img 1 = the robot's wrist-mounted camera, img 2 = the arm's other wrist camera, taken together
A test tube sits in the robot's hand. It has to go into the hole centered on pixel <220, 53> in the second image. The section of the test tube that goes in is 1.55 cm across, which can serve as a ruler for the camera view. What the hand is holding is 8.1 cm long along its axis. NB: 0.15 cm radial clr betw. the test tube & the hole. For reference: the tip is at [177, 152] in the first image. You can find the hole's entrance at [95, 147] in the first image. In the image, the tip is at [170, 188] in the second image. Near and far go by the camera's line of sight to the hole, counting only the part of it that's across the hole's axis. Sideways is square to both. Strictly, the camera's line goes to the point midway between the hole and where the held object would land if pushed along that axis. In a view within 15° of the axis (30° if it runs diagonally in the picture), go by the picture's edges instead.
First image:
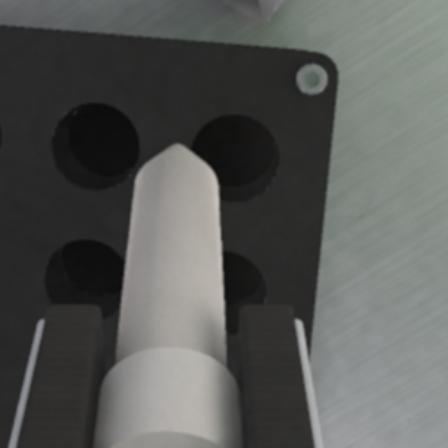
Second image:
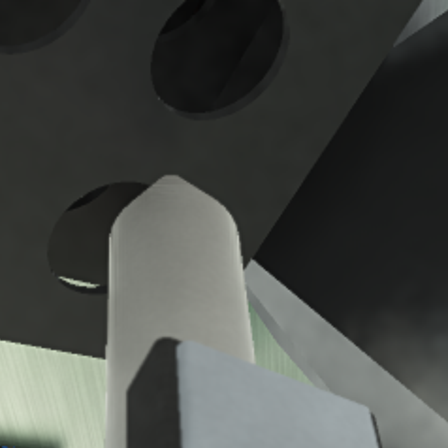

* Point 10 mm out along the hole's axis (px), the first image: [87, 153]
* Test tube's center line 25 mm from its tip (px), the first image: [175, 222]
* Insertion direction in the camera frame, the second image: [-0.35, -0.70, 0.62]
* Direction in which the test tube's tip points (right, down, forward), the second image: [0.00, -0.65, 0.76]
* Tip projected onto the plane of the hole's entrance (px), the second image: [159, 171]
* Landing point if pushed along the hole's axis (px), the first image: [178, 150]
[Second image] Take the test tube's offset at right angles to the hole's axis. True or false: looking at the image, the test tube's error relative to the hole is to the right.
False
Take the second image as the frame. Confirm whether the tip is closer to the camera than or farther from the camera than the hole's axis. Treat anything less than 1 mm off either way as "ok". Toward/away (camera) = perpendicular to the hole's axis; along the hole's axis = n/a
Farther
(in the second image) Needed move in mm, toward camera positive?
8.8 mm
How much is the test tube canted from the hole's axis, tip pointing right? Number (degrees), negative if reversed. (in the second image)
+13
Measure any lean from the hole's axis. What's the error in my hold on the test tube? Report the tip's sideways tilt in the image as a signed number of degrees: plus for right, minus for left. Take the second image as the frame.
13°
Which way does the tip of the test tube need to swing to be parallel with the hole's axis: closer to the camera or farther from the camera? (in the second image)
Closer
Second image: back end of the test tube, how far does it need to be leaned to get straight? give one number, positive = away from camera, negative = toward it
+17°
